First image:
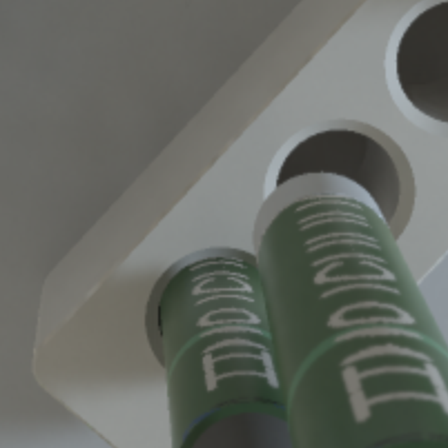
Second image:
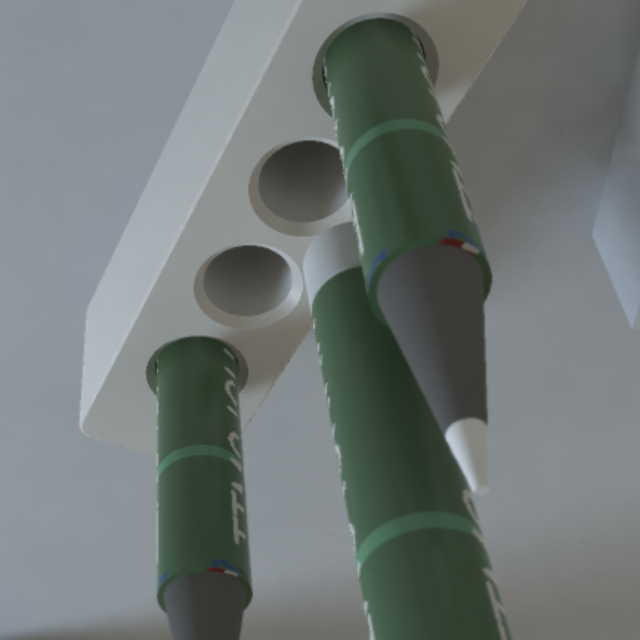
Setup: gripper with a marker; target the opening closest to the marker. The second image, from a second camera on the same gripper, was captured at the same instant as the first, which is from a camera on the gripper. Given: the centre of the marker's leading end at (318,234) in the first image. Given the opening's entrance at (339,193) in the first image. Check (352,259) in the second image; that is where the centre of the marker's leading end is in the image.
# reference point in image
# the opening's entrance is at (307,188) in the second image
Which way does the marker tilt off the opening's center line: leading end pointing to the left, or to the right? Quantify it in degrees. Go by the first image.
right, 2 deg
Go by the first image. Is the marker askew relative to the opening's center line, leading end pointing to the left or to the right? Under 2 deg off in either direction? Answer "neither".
neither
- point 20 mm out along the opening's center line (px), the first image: (359,230)
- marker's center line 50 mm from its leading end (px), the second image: (405,490)
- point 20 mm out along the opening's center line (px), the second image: (318,259)
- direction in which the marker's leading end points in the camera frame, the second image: [-0.09, -0.72, 0.69]
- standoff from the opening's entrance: 22.3 mm
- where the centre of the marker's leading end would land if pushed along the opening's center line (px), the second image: (337,180)
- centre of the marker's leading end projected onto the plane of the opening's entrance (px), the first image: (299,193)
